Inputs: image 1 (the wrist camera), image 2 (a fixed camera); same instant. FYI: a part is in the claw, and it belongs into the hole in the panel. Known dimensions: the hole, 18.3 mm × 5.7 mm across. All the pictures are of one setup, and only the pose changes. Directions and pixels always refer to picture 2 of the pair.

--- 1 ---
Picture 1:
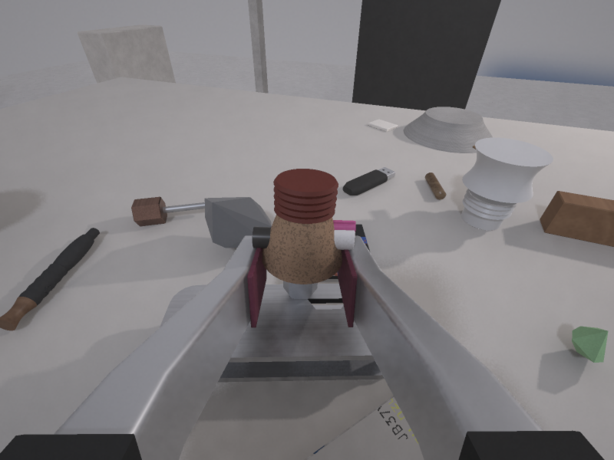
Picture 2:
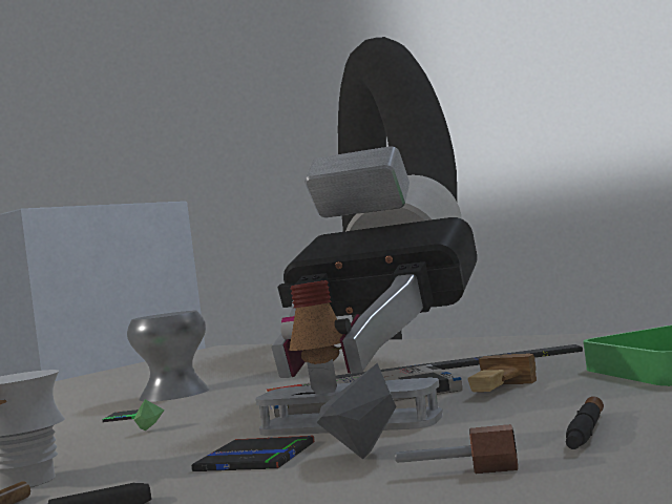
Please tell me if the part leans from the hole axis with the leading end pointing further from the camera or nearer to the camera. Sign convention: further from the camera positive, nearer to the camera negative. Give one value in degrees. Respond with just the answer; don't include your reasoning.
-1
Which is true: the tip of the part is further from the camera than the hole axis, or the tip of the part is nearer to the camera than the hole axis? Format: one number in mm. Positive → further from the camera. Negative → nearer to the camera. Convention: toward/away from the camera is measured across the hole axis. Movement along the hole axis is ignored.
-8.4
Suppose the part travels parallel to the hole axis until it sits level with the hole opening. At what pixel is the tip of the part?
[326, 393]
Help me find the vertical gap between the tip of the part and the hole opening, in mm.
0.4

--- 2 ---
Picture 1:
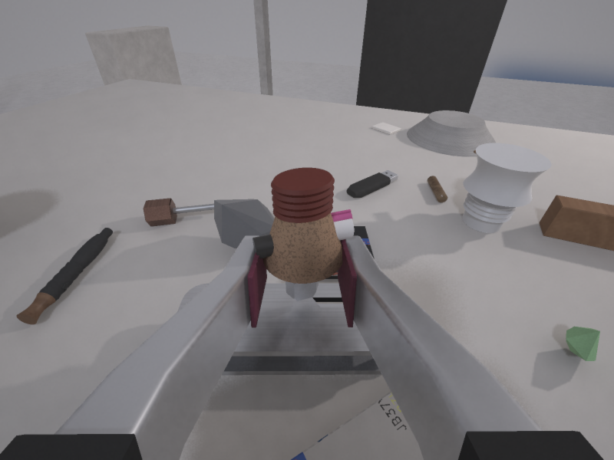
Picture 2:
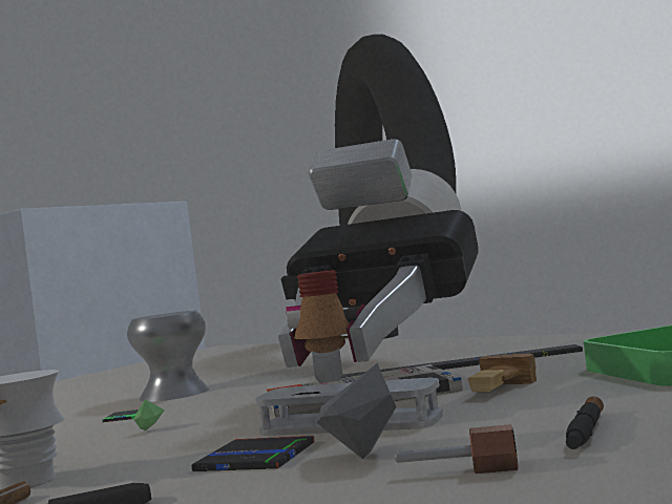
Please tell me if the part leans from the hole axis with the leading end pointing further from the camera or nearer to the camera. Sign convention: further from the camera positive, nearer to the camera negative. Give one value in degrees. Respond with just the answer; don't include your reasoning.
1
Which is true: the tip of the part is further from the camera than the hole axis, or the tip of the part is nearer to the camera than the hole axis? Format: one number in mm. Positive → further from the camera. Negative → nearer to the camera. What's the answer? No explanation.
-3.9
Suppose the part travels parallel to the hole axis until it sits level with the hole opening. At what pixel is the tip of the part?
[330, 391]
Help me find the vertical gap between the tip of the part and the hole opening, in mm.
5.3

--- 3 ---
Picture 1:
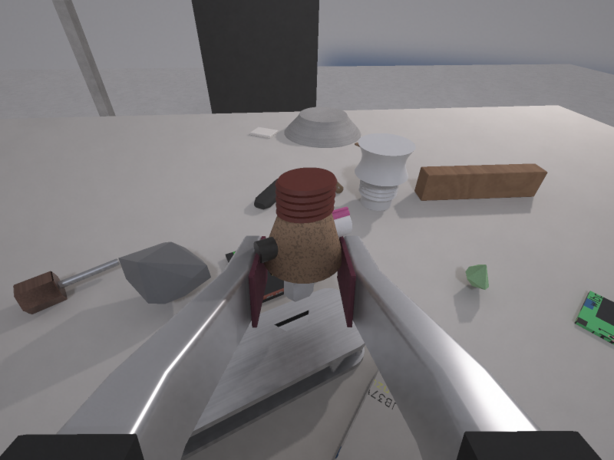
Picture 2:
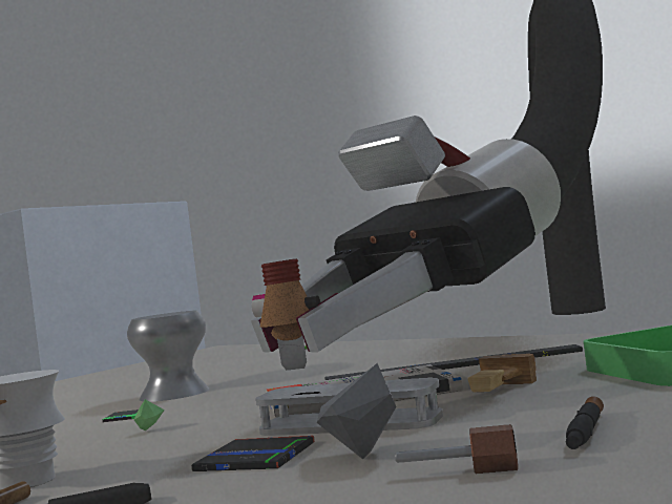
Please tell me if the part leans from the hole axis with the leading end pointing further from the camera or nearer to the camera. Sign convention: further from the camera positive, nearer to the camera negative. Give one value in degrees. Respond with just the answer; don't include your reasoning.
-1
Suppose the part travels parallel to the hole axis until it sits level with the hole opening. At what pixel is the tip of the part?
[299, 394]
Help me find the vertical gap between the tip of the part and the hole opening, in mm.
13.9

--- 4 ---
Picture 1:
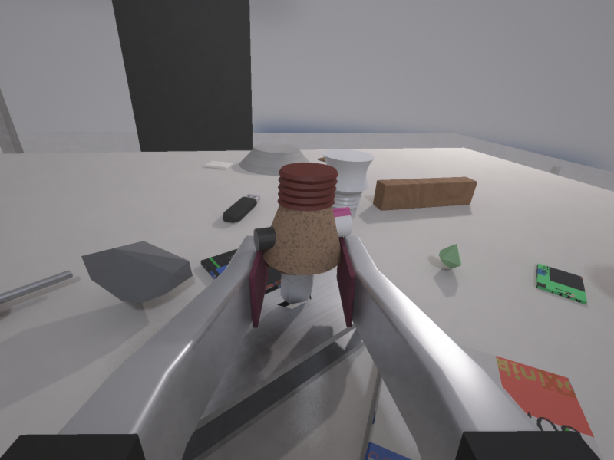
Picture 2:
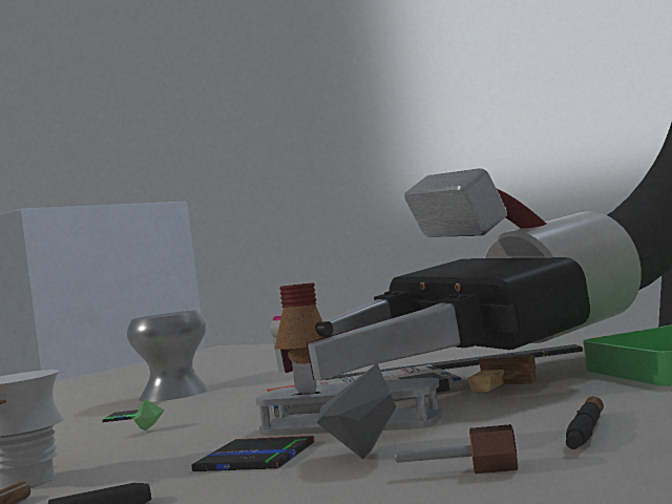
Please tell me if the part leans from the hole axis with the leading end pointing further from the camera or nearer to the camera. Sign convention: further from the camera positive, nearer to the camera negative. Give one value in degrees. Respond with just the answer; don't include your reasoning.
-2
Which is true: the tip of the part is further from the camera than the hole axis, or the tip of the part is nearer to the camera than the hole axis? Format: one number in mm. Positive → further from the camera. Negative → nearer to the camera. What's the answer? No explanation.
0.1
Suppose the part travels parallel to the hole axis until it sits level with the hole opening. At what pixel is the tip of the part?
[308, 393]
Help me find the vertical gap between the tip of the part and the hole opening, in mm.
0.2
